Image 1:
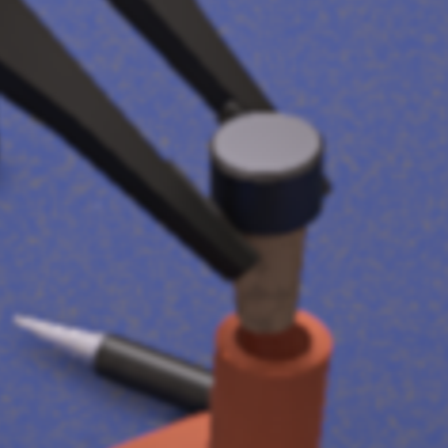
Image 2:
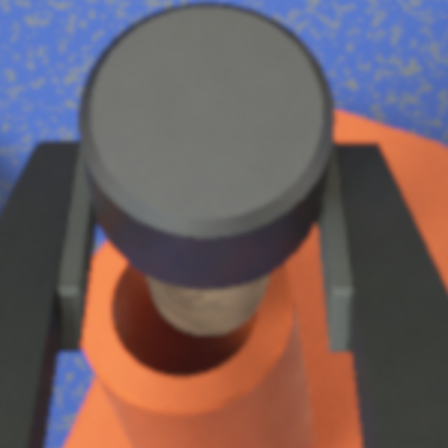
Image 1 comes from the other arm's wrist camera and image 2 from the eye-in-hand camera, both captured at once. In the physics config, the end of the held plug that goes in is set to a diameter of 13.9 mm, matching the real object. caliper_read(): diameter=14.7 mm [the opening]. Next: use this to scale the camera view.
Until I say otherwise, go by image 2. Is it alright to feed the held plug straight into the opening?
Not yet. Swing the held plug's top 5 deg to the left and 3 deg further from the camera, pivoting on its tip. Move the held plug 3 mm to the left and 1 mm further from the camera. Then push it straight in.
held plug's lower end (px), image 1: (266, 313)
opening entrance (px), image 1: (273, 338)
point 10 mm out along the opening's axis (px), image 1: (277, 294)
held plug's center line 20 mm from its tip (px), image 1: (266, 226)
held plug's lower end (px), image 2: (208, 277)
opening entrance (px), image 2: (184, 304)
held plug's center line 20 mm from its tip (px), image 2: (207, 199)
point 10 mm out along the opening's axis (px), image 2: (173, 268)
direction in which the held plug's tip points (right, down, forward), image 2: [-0.02, 0.49, 0.87]
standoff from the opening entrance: 8 mm
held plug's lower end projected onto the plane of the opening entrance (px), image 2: (215, 304)
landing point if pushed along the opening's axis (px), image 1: (263, 345)
